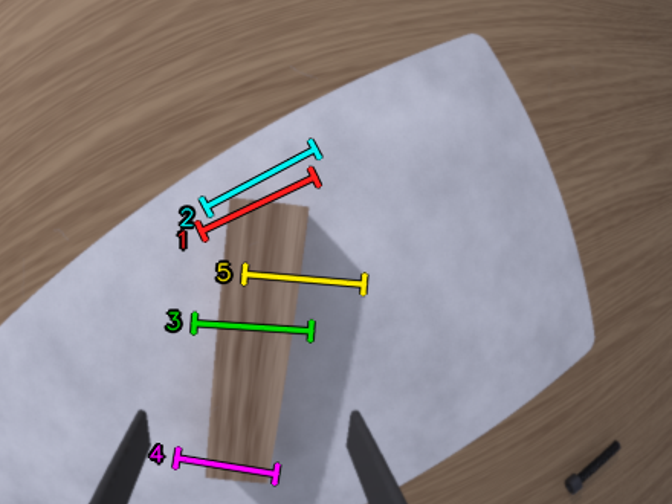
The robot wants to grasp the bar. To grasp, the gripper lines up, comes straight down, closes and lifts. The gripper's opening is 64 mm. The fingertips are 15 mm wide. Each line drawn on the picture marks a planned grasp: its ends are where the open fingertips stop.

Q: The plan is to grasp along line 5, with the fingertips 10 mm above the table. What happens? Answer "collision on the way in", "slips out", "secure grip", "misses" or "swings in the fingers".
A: collision on the way in
